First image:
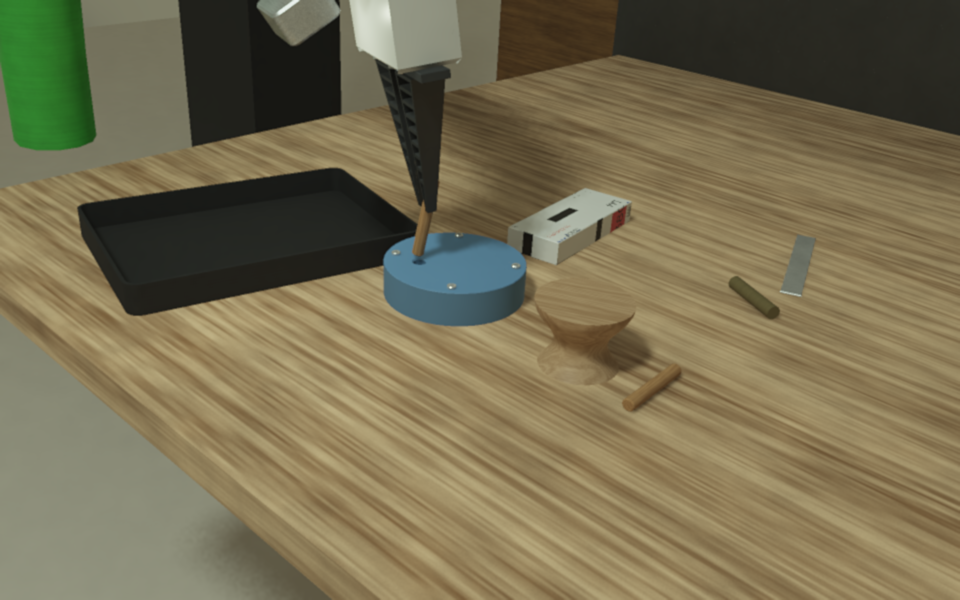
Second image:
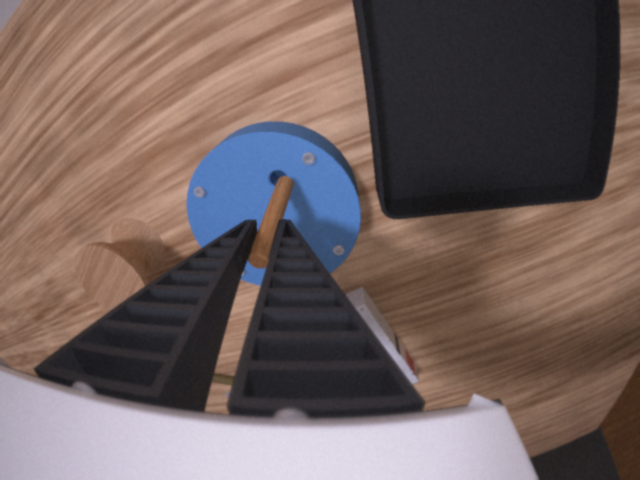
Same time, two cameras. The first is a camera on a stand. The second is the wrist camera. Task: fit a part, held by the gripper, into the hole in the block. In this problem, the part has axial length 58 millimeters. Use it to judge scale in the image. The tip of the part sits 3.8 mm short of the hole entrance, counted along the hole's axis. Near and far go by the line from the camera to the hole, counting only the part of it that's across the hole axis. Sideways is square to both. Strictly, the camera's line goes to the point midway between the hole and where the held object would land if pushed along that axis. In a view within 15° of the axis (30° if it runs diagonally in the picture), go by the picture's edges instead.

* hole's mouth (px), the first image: (419, 261)
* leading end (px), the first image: (417, 254)
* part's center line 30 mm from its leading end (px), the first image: (425, 216)
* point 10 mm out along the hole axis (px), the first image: (419, 248)
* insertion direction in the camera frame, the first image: [-0.05, 0.89, 0.46]
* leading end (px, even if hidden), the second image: (285, 182)
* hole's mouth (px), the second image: (278, 179)
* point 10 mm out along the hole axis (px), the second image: (275, 187)
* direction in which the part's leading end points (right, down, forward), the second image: [0.11, -0.67, 0.73]
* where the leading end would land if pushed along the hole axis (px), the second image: (286, 179)
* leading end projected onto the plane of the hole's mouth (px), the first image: (417, 258)
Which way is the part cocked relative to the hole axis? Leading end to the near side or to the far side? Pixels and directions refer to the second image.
near side
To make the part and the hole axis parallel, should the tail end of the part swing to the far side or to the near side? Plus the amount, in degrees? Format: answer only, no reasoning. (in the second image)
near side, 10°
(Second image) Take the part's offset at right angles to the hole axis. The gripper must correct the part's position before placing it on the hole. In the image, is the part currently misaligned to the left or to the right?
To the right
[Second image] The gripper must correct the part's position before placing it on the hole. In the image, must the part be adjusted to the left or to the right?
To the left
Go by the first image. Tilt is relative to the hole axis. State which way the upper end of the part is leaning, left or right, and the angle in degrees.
Right, 10 degrees
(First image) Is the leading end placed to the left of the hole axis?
yes
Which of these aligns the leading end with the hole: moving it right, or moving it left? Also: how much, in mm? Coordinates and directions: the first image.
right, 1.6 mm
